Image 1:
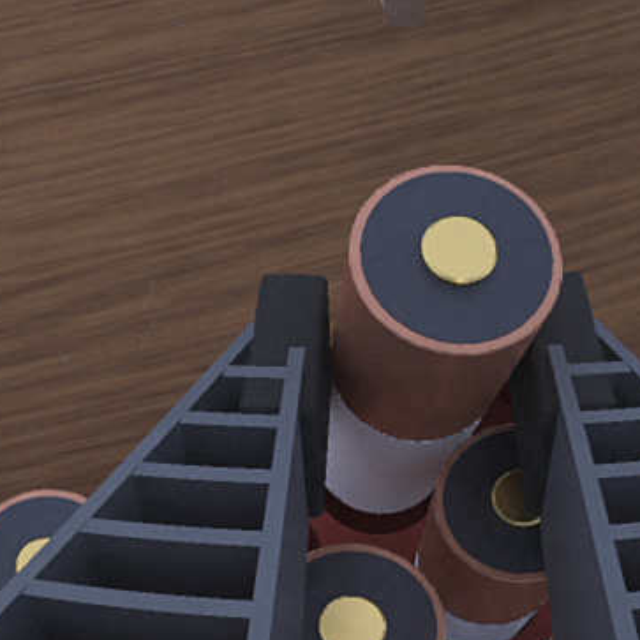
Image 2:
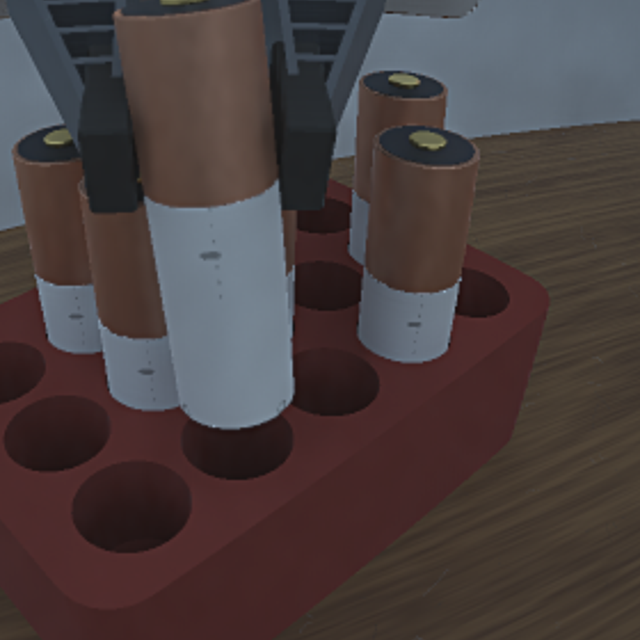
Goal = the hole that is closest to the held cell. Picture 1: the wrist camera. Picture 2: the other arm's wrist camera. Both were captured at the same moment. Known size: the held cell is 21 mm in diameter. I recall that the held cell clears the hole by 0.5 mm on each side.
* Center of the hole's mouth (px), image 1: (377, 474)
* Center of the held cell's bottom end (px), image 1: (380, 451)
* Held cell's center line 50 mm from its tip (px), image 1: (427, 333)
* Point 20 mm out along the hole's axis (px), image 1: (381, 431)
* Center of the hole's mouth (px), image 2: (237, 438)
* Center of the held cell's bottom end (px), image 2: (236, 393)
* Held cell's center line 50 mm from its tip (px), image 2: (203, 129)
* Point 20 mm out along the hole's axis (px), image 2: (235, 357)
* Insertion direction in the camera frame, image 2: [0.06, 0.71, 0.70]
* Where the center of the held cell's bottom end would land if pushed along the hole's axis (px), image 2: (237, 437)
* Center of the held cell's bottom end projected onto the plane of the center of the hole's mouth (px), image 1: (377, 474)

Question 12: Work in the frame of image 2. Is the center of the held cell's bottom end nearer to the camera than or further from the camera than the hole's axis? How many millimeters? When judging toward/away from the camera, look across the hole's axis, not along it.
0.0 mm

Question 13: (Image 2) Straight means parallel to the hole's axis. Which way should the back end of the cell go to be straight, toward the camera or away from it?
Toward the camera, by 5°.

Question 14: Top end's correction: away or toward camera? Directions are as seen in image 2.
toward

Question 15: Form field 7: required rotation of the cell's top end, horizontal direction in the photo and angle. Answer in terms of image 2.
Right, 5°

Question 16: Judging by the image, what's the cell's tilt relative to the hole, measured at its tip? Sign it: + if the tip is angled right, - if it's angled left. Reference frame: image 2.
5°

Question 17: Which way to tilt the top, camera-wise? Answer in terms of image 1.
Away from the camera.

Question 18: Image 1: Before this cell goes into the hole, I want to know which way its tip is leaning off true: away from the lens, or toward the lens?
Away from the lens
